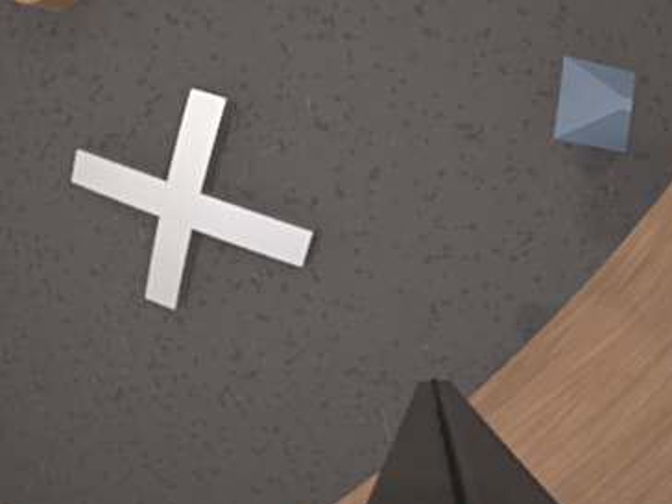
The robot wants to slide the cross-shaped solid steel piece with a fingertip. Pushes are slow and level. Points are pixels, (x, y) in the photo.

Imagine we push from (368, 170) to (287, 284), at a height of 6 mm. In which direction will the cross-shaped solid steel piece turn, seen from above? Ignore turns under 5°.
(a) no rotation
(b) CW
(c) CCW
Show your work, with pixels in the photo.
In the photo, it goes mostly down.
The center of mass is at (183, 203).
The push's line passes right of the center of mass.
Pushing down, right of the center of mass, turns it clockwise.
Answer: b
